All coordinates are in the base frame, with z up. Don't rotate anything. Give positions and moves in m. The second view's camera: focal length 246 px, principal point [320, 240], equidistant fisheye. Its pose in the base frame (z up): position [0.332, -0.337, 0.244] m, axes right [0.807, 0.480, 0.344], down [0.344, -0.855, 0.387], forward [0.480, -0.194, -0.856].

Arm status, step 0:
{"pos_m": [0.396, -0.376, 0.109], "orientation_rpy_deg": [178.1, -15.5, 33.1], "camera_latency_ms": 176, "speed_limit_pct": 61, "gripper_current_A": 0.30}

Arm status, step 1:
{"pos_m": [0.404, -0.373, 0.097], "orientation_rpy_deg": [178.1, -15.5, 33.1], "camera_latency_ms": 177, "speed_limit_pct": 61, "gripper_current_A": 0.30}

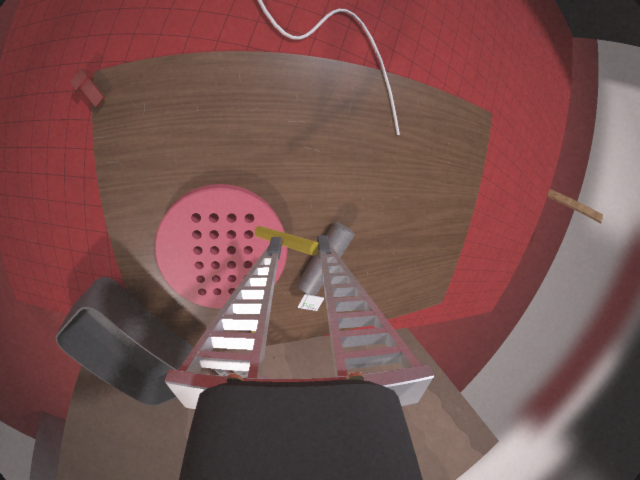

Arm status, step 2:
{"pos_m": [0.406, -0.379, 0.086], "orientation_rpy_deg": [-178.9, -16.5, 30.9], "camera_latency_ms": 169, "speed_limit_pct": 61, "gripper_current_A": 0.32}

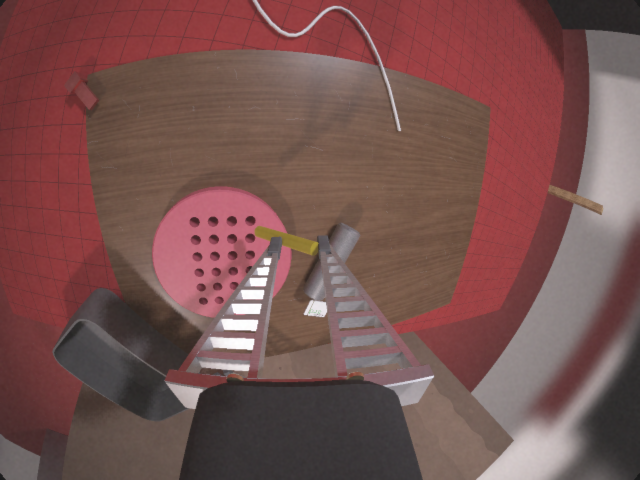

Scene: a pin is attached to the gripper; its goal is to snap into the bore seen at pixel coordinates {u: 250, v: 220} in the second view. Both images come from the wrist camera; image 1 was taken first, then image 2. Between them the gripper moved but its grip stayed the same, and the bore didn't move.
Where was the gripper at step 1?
[0.404, -0.373, 0.097]

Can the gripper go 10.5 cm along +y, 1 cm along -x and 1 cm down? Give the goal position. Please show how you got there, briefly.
Now at [0.406, -0.379, 0.086]
Move by [-0.010, 0.105, -0.010]
x: 0.406 - 0.010 = 0.396
y: -0.379 + 0.105 = -0.274
z: 0.086 - 0.010 = 0.076
Final answer: [0.396, -0.274, 0.076]
